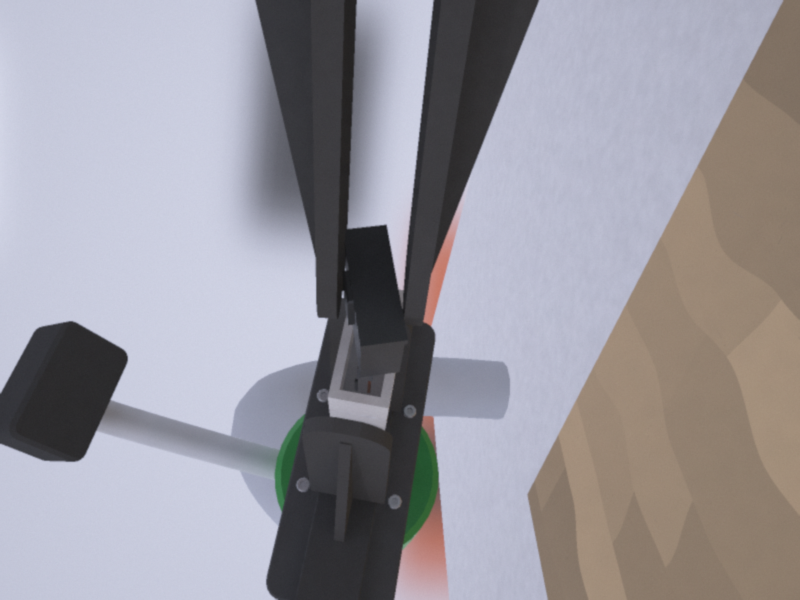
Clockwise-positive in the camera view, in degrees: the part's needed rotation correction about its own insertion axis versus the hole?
19.1°
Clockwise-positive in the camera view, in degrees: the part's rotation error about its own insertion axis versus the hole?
-19.1°
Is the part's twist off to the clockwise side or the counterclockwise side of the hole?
counterclockwise
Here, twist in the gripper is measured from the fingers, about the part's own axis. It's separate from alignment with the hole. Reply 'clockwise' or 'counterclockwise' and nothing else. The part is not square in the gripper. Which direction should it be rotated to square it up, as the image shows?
clockwise
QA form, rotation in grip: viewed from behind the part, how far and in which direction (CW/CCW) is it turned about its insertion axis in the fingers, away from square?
12.9° CCW
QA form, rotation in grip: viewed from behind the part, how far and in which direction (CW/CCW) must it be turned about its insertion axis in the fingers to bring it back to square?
12.9° CW
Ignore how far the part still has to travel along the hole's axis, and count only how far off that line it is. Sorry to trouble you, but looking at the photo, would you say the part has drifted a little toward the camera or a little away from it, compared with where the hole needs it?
away
